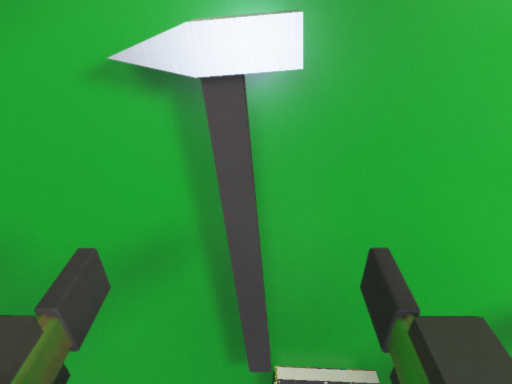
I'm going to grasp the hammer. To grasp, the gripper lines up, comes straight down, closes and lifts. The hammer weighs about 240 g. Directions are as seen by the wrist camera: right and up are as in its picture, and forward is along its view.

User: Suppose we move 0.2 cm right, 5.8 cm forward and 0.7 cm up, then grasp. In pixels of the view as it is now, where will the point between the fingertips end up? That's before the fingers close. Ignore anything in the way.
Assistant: (244, 229)

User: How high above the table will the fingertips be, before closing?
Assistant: 2.1 cm

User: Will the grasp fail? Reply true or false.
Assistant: true
